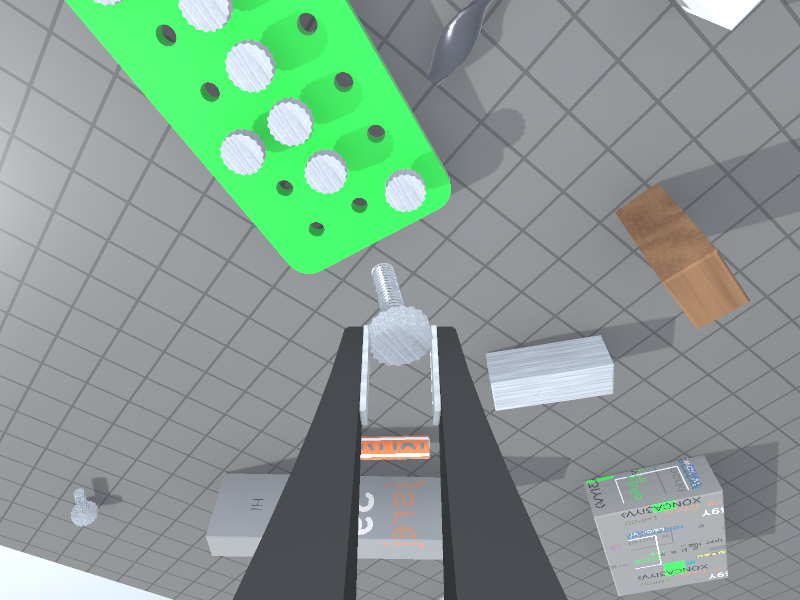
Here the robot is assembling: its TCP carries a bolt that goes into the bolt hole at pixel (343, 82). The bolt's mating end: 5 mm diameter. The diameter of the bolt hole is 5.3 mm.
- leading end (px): [382, 271]
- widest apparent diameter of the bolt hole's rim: 21 px
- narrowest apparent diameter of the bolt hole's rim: 19 px
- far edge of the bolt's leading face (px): [380, 279]
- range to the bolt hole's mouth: 16.2 cm
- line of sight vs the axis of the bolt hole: 15.8 degrees
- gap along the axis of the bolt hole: 59.2 mm
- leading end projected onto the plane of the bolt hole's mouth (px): [387, 161]
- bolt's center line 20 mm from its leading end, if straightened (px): [379, 331]
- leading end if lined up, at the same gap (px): [317, 170]

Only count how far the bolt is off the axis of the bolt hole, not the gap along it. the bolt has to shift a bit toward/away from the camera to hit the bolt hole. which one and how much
toward, 20.1 mm

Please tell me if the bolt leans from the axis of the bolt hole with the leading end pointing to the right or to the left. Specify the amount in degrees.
left, 12.8 degrees

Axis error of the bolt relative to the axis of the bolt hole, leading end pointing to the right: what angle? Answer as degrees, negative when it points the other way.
-12.8

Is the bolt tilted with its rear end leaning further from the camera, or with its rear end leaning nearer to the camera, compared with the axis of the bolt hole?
further

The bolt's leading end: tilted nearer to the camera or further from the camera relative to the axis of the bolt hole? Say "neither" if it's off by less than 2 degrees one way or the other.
nearer
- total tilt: 14.4 degrees
